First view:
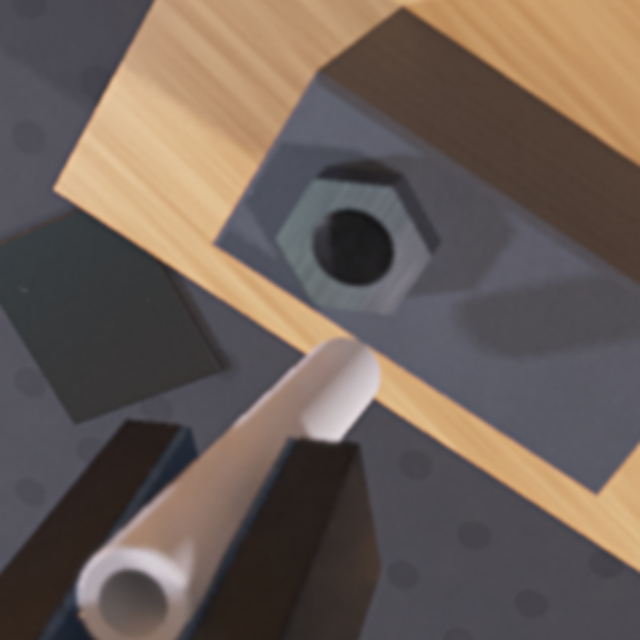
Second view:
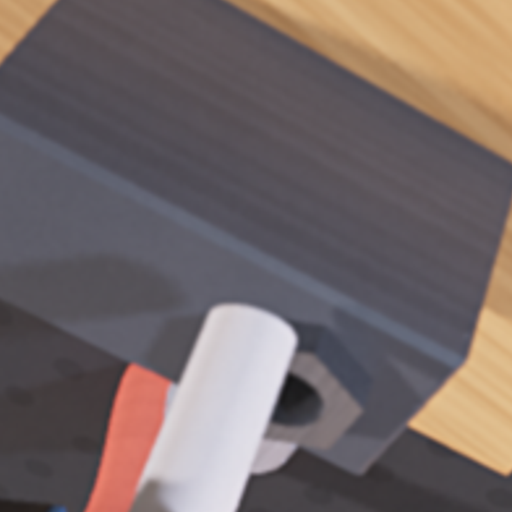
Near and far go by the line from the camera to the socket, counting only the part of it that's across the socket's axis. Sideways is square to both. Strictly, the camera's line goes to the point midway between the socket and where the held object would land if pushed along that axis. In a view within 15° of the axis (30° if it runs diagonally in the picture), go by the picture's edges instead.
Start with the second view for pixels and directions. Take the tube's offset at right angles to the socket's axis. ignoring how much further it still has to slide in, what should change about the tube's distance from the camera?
make it farther
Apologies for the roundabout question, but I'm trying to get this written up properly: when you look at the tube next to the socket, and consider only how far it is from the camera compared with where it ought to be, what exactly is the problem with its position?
It's too close to the camera
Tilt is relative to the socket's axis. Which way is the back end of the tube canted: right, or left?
It's canted right.
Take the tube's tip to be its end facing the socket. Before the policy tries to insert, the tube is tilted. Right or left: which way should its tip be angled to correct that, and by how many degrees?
Right, 3.4 degrees
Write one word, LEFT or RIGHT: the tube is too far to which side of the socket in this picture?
LEFT
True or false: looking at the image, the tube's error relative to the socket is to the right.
False
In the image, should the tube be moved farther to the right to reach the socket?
Yes
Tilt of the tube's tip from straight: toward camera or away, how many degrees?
Toward, 11.4°
